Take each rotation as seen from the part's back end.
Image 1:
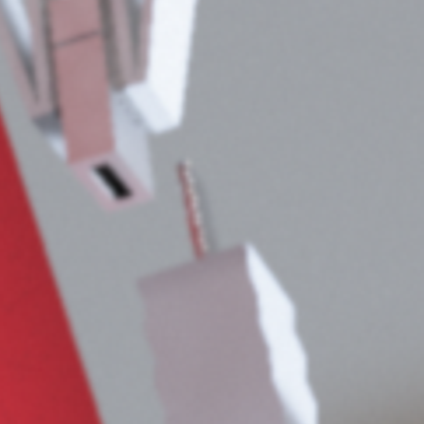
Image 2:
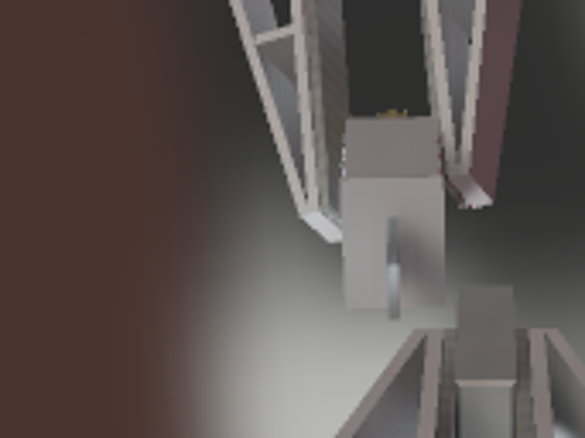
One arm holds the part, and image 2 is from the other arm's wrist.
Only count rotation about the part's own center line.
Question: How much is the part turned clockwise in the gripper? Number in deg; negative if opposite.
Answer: -18
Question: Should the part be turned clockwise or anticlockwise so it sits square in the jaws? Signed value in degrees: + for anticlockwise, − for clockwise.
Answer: -18
